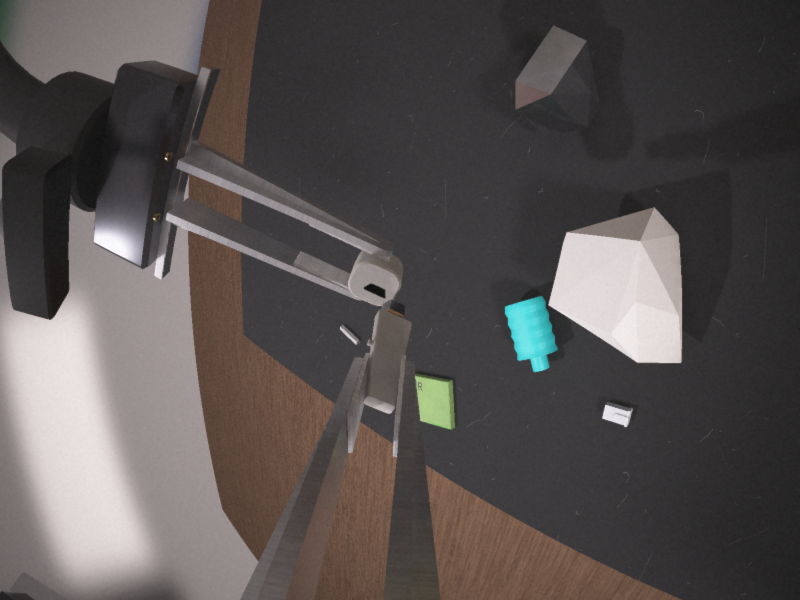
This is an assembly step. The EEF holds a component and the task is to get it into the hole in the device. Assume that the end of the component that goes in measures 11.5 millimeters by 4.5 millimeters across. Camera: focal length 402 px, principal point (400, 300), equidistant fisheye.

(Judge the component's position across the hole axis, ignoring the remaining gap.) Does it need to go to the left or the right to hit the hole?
left

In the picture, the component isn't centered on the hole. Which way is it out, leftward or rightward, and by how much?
Rightward, 10.4 mm

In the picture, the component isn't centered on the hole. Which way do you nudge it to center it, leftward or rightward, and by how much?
Leftward, 10.4 mm

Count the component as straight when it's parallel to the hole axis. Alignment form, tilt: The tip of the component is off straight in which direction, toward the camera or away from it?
The tip is off straight by 2° away from the camera.
